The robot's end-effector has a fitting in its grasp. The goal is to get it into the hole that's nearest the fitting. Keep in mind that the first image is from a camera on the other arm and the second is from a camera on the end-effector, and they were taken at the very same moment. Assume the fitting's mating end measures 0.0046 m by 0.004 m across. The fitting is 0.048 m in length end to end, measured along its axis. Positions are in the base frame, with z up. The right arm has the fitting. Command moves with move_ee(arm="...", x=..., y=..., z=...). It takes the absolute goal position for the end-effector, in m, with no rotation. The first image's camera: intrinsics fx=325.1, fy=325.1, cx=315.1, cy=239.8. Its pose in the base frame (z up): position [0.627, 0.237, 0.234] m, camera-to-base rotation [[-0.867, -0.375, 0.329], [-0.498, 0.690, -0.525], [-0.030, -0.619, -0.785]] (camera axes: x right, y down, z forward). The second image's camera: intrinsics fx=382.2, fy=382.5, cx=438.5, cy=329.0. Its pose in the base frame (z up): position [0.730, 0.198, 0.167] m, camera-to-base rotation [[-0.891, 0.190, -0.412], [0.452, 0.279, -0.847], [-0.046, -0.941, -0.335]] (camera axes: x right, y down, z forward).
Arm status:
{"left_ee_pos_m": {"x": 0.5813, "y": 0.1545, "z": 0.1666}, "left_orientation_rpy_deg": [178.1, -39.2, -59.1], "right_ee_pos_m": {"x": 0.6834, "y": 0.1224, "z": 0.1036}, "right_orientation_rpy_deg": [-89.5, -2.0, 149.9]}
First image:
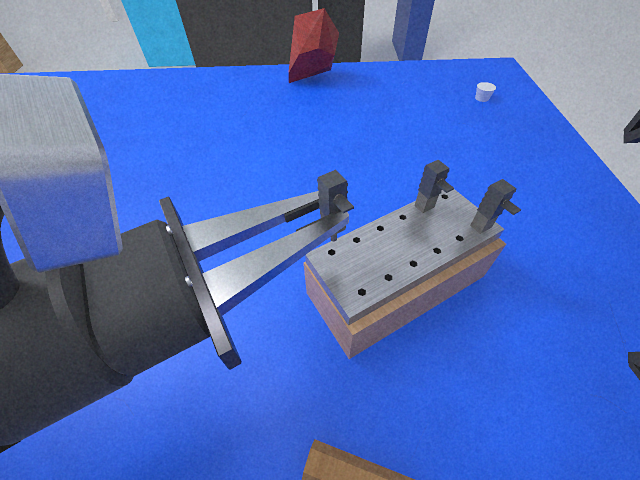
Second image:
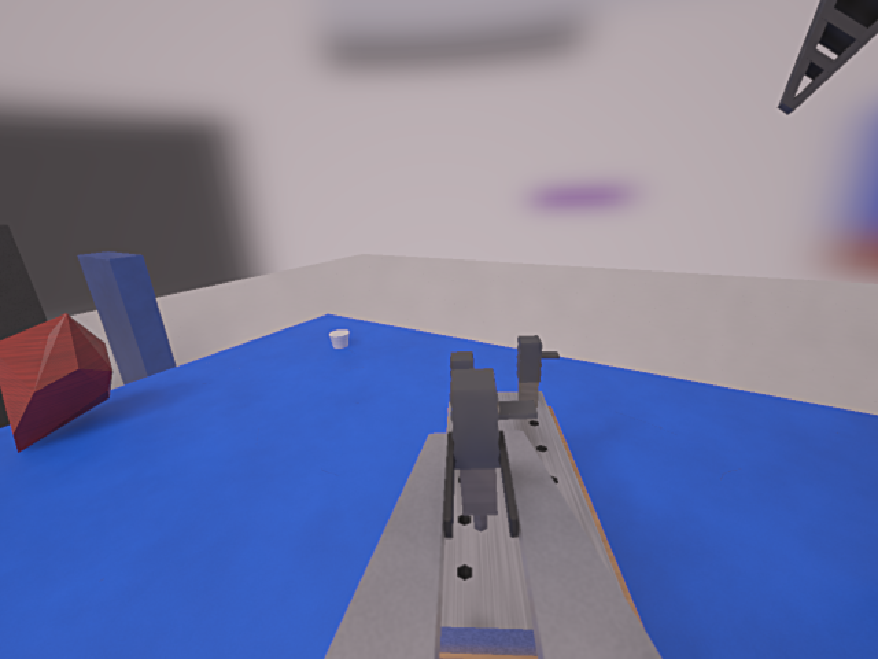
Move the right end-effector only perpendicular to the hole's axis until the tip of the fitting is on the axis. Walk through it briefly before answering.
Now at {"x": 0.6834, "y": 0.1224, "z": 0.1036}
Move by {"x": 0.0034, "y": -0.0043, "z": 0.0000}
x: 0.6834 + 0.0034 = 0.6868
y: 0.1224 - 0.0043 = 0.1181
z: 0.1036 + 0.0000 = 0.1036
So: move_ee(arm="right", x=0.6868, y=0.1181, z=0.1036)
